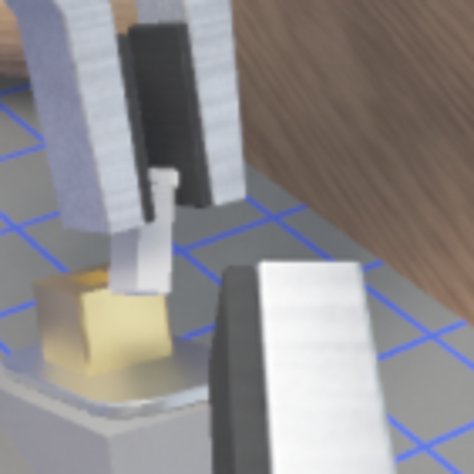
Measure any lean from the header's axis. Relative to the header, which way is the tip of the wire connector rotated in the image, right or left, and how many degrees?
Left, 10.7 degrees
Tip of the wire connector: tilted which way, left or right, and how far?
10.7° to the left
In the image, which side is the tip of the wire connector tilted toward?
Left
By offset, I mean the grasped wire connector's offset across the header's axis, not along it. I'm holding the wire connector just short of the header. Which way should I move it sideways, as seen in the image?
Left.
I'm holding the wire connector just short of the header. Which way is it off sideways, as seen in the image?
Right.
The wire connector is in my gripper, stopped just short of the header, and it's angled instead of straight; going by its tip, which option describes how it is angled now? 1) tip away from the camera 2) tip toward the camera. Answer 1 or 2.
2
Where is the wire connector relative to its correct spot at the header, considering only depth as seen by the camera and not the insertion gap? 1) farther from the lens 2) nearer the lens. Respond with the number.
2
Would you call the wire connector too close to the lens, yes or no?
Yes
